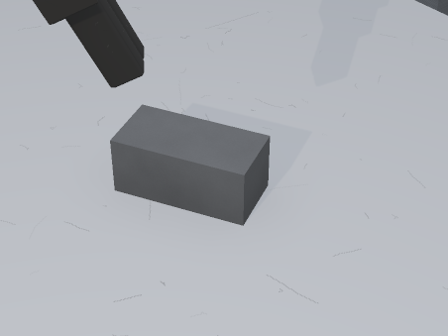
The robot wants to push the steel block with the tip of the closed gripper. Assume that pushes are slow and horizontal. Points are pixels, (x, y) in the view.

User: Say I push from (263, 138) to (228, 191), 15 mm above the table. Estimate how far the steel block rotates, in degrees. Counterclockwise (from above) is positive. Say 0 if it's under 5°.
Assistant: -51

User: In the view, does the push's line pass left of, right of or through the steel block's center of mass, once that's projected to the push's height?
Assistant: Right of it

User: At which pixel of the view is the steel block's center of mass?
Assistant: (191, 163)

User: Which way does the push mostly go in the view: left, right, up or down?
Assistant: down
